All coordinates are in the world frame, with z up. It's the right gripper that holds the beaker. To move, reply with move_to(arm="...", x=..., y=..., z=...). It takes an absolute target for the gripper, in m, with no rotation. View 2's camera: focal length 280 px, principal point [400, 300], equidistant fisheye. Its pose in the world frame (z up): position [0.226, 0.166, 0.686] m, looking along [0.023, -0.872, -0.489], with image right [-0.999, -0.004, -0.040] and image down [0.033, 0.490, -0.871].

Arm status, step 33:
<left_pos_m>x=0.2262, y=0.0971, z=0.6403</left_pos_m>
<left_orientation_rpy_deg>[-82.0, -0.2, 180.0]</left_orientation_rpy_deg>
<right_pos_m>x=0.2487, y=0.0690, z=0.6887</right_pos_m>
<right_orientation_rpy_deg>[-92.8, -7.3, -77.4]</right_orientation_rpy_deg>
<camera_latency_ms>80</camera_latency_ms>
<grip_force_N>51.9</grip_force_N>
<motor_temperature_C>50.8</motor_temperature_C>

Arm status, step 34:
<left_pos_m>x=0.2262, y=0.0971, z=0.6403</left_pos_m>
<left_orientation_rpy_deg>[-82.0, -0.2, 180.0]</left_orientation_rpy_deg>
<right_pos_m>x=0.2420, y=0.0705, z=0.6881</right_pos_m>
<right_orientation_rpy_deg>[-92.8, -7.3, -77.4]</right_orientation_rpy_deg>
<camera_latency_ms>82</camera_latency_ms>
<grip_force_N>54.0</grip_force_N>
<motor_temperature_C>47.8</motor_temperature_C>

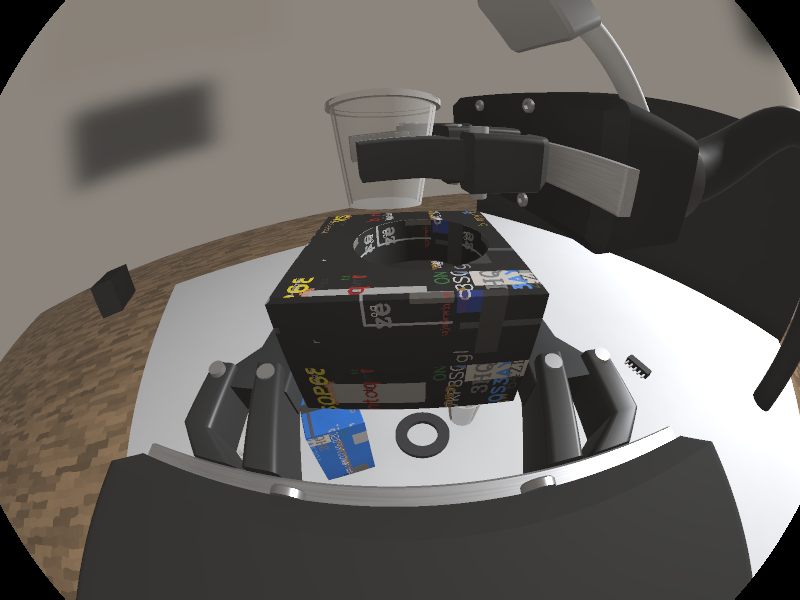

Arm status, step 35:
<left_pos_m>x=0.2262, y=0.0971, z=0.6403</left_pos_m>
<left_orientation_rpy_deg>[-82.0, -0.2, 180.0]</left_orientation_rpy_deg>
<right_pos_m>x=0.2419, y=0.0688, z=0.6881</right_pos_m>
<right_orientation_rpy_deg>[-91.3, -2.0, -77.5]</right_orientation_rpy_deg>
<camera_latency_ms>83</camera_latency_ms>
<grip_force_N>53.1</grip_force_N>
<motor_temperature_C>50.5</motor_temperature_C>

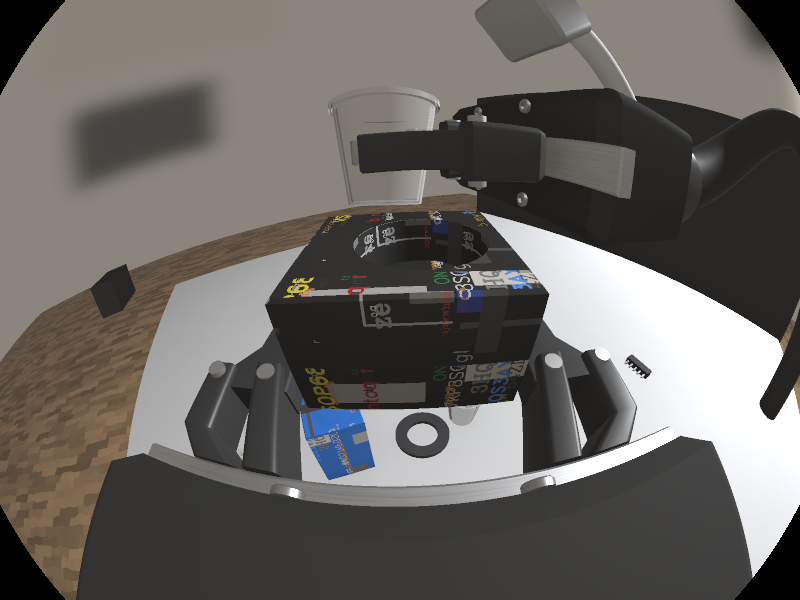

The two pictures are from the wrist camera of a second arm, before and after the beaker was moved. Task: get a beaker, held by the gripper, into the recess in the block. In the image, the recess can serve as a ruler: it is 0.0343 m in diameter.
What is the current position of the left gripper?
x=0.2262, y=0.0971, z=0.6403
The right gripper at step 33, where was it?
x=0.2487, y=0.0690, z=0.6887
